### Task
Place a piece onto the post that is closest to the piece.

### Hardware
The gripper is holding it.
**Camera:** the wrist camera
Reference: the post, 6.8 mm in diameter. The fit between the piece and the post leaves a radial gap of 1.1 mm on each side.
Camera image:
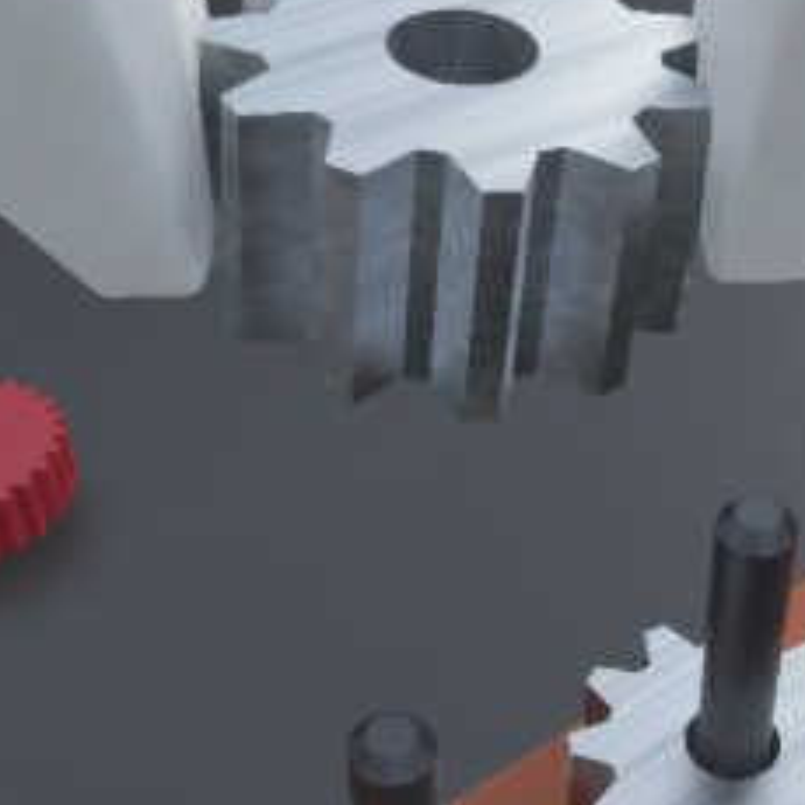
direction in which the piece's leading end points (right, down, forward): [-0.07, 0.76, 0.65]

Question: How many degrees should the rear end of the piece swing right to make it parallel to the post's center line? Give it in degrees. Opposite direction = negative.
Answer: -6
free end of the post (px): (390, 735)
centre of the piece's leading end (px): (445, 268)
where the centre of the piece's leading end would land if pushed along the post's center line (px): (461, 652)
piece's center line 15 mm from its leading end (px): (461, 56)
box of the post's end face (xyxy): [364, 715, 417, 757]

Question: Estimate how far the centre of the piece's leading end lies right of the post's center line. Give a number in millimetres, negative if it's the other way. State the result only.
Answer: 5.6

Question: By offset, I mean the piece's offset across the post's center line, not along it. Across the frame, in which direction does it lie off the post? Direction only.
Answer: right
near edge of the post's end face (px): (391, 757)

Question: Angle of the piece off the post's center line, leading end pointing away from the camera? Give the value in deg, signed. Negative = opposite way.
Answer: -3

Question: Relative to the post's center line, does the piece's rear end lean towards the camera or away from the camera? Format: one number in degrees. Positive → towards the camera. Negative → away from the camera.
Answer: -3

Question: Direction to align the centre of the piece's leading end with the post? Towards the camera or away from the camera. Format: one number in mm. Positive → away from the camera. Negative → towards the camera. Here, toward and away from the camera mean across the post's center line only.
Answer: -7.5

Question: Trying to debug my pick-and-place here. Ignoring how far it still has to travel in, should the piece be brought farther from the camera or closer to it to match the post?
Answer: Closer
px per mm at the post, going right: 13.6
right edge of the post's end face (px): (416, 734)
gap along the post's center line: 37.4 mm
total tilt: 6 degrees
